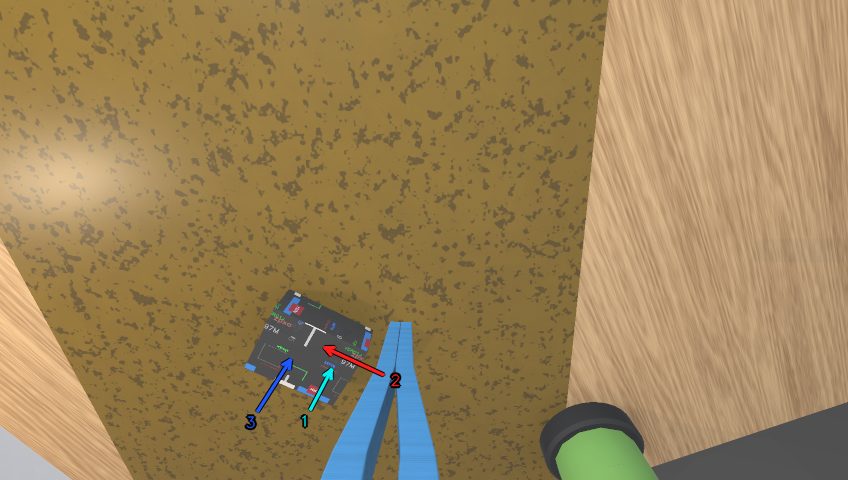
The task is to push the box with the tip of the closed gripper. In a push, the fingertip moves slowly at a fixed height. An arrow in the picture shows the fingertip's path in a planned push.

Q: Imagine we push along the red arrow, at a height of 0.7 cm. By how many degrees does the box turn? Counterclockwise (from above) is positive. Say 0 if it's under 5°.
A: 0
